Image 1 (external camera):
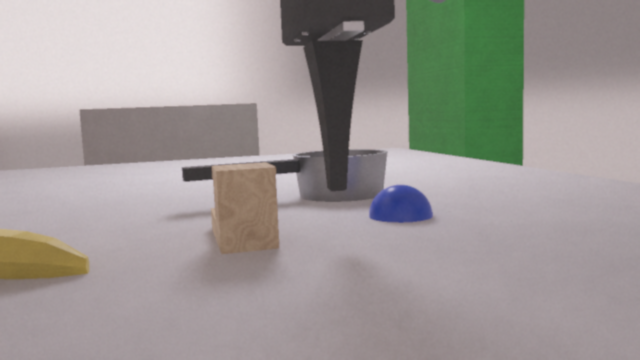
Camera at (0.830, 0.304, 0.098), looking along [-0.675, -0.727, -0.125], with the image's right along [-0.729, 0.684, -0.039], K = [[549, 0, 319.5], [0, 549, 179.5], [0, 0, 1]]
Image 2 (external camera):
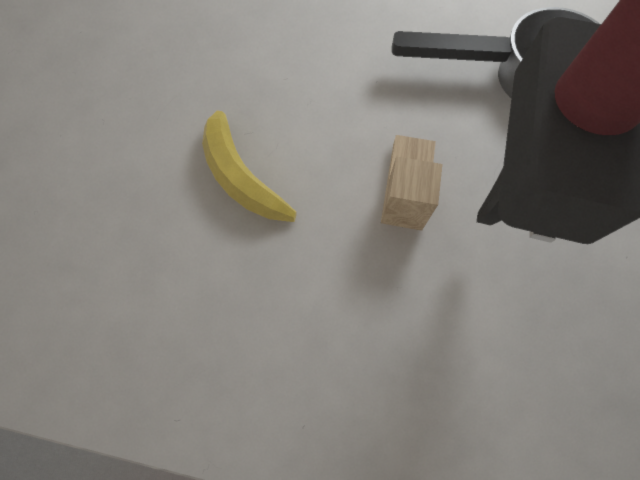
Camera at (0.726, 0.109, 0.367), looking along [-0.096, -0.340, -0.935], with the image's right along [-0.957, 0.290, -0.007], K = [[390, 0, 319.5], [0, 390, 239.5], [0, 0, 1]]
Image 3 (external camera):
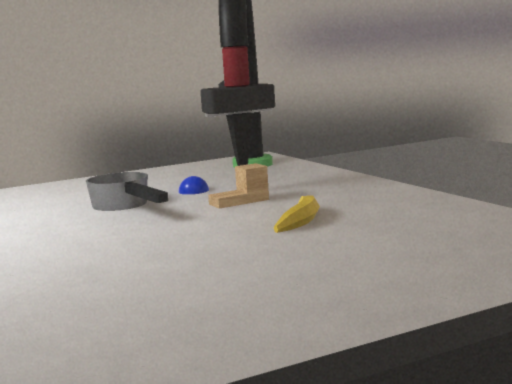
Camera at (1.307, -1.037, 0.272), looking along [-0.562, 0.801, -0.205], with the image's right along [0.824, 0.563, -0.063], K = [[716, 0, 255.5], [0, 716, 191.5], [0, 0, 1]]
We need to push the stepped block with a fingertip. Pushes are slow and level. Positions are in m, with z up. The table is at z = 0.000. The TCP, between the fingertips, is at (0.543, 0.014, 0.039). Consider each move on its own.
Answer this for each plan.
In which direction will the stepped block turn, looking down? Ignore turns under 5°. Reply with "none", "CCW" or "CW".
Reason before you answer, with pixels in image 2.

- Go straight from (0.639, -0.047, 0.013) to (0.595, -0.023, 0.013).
Center of mass: (410, 186)
Path: (359, 202) to (409, 211)
Looking along the push, its line passes 0.022 m right of the center of mass.
Pushing on the right turns it counterclockwise.
Answer: CCW

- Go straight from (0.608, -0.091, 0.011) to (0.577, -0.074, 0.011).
Center of mass: (410, 186)
Path: (374, 159) to (407, 165)
Looking along the push, its line passes 0.031 m left of the center of mass.
Pushing on the left turns it clockwise.
Answer: CW

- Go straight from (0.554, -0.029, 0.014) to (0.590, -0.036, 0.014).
Center of mass: (410, 186)
Path: (445, 194) to (409, 198)
Looking along the push, its line passes 0.008 m left of the center of mass.
Pushing on the left turns it clockwise.
Answer: CW

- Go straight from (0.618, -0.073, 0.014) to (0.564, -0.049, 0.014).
Center of mass: (410, 186)
Path: (371, 174) to (429, 181)
Looking along the push, its line passes 0.014 m left of the center of mass.
Pushing on the left turns it clockwise.
Answer: CW

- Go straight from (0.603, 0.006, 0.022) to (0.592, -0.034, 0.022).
Center of mass: (410, 186)
Path: (414, 236) to (410, 197)
Looking along the push, its line passes 0.001 m left of the center of mass.
That leaves almost no lever to turn it.
Answer: none

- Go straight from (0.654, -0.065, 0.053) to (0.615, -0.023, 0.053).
Center of mass: (410, 186)
Path: (342, 170) to (398, 198)
Looking along the push, its line passes 0.034 m right of the center of mass.
Pushing on the right turns it counterclockwise.
Answer: CCW
